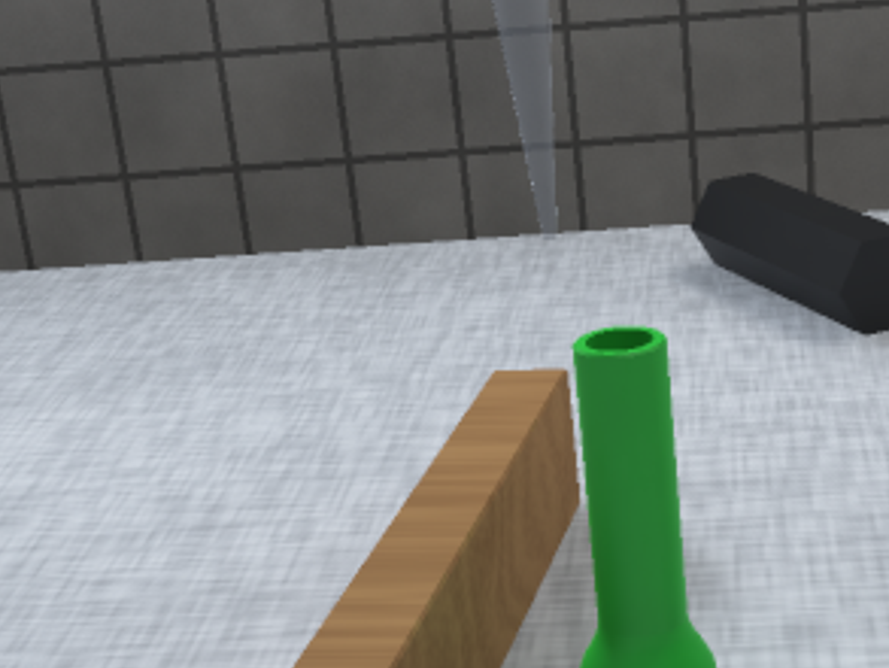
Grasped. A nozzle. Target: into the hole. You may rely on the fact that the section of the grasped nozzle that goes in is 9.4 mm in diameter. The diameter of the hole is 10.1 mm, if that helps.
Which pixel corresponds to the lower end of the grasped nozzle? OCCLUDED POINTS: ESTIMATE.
(550,238)
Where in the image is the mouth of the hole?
(619,339)
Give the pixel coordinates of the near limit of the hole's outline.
(620,350)
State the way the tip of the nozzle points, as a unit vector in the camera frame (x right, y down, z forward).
[0.11, 0.92, 0.38]
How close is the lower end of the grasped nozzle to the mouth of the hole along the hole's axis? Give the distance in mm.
18.4 mm
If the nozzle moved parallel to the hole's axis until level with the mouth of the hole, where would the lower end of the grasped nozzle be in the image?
(562,364)
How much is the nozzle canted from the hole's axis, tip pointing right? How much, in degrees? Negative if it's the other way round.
1.5
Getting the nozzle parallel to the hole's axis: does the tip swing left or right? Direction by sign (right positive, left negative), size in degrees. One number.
-1.5
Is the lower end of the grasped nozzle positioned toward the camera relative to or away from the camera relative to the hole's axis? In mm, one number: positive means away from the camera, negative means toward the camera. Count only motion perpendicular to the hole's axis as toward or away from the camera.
-8.8
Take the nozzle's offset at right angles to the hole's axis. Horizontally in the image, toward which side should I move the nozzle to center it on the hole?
The right.
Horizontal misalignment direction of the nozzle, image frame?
left
